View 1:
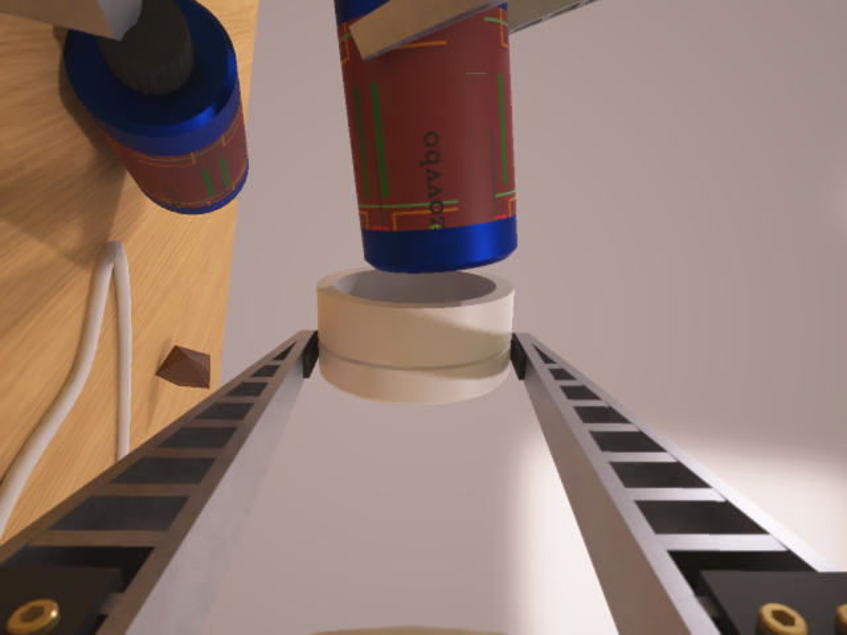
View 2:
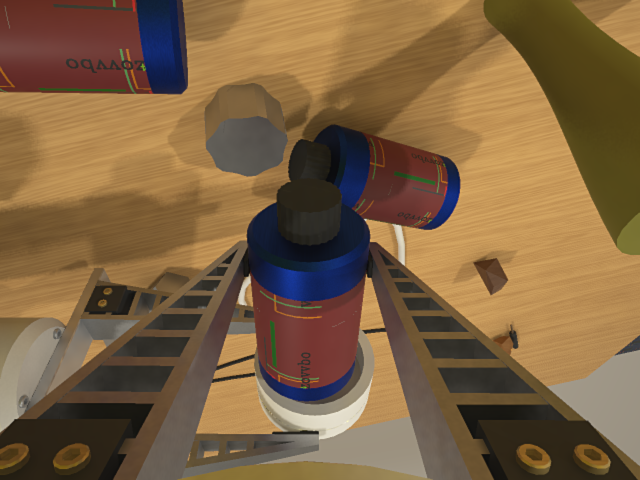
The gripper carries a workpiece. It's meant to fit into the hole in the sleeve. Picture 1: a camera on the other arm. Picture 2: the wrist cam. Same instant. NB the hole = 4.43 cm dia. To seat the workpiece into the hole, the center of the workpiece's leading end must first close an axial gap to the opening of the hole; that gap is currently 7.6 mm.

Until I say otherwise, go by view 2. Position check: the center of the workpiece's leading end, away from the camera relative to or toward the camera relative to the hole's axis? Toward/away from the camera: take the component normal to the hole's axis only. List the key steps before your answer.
View 2: leading end at (307, 361), hole at (314, 357)
View 1: leading end at (440, 258), hole at (415, 283)
Let g be the gap along the axis, d the offset away from view 2's camera, and s the offset to the right in view 2
s ≈ -3.2 mm
In view 2 it looks -1.8 mm out along the axis: 0.52 g + 0.85 d + 0.01 s = -1.8
In view 1 it looks 6.7 mm out along the axis: 0.98 g + 0.01 d + 0.22 s = 6.7
Solving: g = 7.6 mm, d = -6.7 mm
Answer: Toward

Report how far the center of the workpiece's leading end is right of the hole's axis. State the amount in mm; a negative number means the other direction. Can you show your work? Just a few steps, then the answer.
Leading end at (307, 361), hole at (314, 357)
Gap along the axis ≈ 7.6 mm
Pushed straight in, it lands at (306, 370)
Its miss has a component of 7.2 px left
Scale that way ≈ 2.27 px/mm
Offset = 7.2 / 2.27 = 3.2 mm
Answer: -3.2

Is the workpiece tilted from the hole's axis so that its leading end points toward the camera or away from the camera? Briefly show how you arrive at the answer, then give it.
If it were straight, the workpiece would be seen about 31° from end-on
It's seen about 37° from end-on
Its rear end leans 37 - 31 = 6° away from the camera, so its leading end points toward the camera
Answer: Toward

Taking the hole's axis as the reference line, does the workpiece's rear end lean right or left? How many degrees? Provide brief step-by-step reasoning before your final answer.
Leading end at (307, 361)
50 mm back along its center line: (308, 273)
If it were straight, that would be at (308, 283)
The difference has a component of 0.7 px left
At about 2.86 px/mm, that's 0.7 / 2.86 = 0.2 mm
Its rear end leans asin(0.2 / 50) = 0° that way
Answer: 0 degrees
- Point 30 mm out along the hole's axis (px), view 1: (416, 170)
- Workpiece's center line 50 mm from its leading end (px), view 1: (424, 54)
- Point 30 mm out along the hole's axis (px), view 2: (316, 316)
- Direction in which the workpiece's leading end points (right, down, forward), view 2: [-0.03, 0.79, 0.61]
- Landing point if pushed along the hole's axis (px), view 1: (440, 286)
